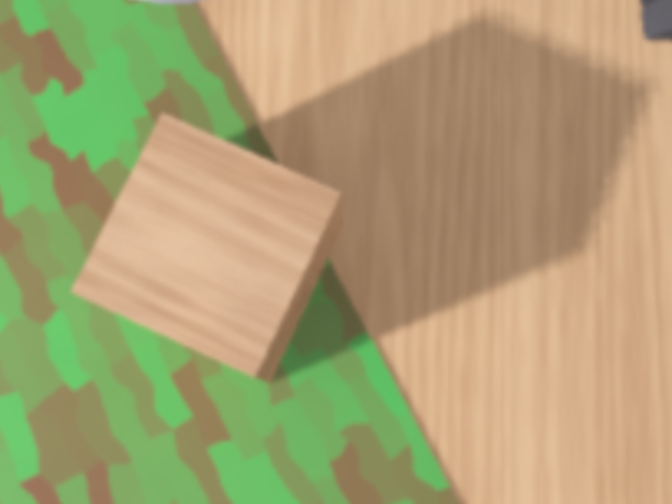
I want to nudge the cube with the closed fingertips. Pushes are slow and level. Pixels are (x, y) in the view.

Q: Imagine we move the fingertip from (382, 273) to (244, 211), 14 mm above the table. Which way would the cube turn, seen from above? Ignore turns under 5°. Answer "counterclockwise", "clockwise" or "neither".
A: counterclockwise

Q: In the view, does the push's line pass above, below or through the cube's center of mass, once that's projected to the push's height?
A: Above it

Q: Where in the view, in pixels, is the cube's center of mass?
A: (218, 256)

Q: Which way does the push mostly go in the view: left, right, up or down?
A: left
